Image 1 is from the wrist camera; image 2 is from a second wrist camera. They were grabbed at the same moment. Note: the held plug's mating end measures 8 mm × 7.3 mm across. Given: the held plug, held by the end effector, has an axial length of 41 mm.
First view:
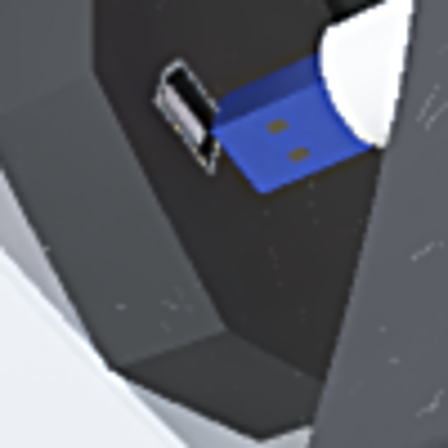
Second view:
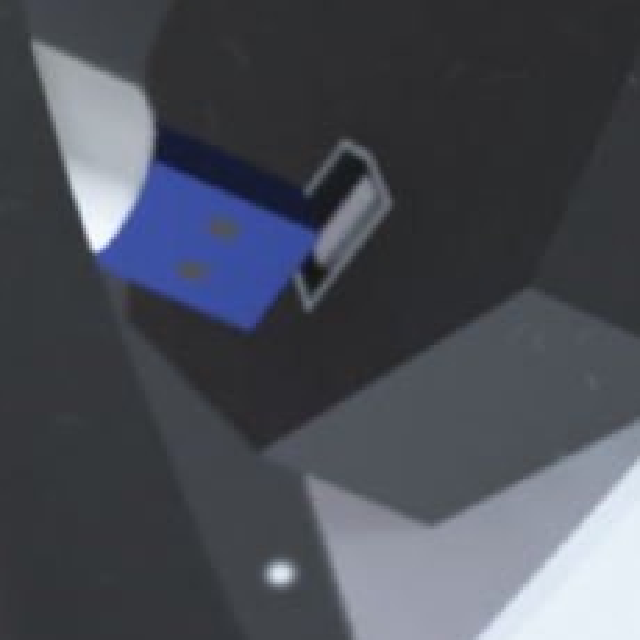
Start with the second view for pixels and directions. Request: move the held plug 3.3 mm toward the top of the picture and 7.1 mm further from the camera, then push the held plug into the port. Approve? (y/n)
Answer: Yes. It's already straight, so go ahead.
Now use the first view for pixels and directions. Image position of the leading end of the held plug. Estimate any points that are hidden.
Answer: (239, 139)
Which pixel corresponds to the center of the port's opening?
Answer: (191, 111)
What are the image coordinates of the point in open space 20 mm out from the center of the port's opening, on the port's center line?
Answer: (370, 32)
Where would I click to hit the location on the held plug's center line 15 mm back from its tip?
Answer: (382, 75)
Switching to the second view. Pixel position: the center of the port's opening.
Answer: (333, 216)
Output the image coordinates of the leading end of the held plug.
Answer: (276, 247)
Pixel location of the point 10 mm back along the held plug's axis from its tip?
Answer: (137, 186)
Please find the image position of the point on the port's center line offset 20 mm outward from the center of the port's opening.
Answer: (72, 97)
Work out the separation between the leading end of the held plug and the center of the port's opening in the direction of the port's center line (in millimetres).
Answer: 6.6 mm
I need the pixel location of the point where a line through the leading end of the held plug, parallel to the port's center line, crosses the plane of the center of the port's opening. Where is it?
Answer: (365, 287)
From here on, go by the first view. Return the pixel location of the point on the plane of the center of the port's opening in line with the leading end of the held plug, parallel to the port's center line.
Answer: (179, 164)
